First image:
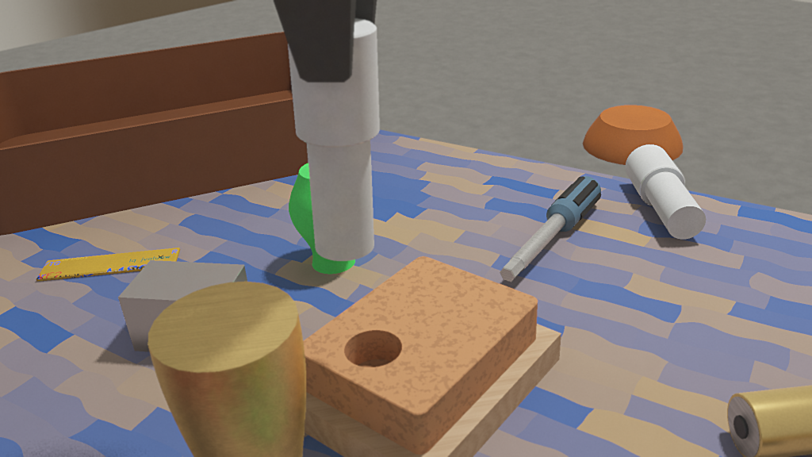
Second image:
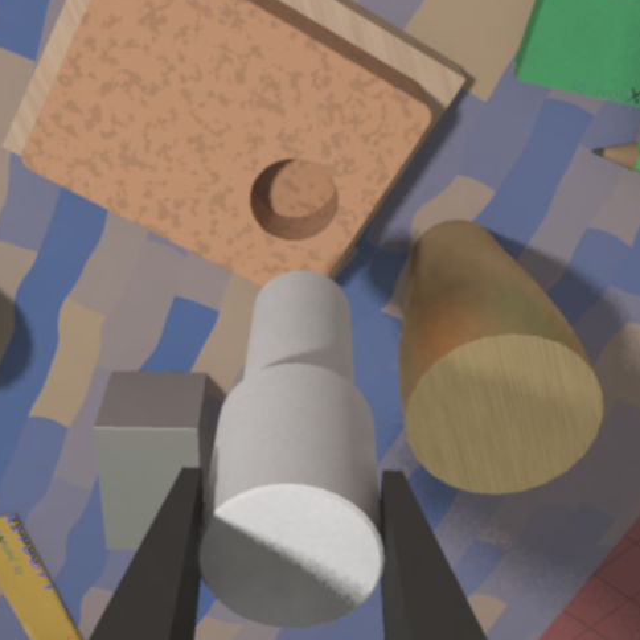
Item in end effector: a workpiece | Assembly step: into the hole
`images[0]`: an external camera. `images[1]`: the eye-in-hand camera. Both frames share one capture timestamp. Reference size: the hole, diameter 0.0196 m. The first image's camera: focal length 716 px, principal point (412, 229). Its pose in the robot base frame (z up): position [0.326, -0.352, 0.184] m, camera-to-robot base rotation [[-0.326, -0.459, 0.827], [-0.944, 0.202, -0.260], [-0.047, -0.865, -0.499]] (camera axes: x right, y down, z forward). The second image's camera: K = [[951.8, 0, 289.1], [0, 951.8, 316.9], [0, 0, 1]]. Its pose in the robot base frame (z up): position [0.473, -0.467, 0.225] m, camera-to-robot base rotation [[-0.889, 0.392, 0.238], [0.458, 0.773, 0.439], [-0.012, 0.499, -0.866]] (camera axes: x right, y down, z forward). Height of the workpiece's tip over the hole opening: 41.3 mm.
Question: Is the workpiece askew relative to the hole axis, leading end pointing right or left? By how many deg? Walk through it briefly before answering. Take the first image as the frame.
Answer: Leading end at (344, 245)
30 mm back along its center line: (339, 155)
If it were straight, that would be at (334, 156)
The difference has a component of 4.5 px right
At about 3.51 px/mm, that's 4.5 / 3.51 = 1.3 mm
Its back end leans asin(1.3 / 30) = 2° that way, so its leading end points left
Answer: left, 2°
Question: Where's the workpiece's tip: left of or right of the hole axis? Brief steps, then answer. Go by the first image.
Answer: Leading end at (344, 245), hole at (373, 348)
Gap along the axis ≈ 41.3 mm
Pushed straight in, it lands at (356, 350)
Its miss has a component of 16.9 px left
Scale that way ≈ 2.98 px/mm
Offset = 16.9 / 2.98 = 5.7 mm
Answer: left
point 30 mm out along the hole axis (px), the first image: (366, 273)
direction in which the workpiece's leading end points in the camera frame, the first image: [0.01, 0.87, 0.49]
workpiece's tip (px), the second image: (301, 314)
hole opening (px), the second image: (294, 200)
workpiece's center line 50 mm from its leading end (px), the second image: (293, 480)
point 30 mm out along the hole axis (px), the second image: (292, 261)
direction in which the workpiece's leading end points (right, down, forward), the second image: [0.03, -0.47, 0.88]
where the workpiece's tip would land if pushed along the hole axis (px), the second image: (302, 222)
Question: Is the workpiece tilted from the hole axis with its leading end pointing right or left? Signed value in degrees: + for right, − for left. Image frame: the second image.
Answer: 1
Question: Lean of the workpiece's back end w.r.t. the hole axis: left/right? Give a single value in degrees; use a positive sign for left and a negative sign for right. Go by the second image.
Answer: 1
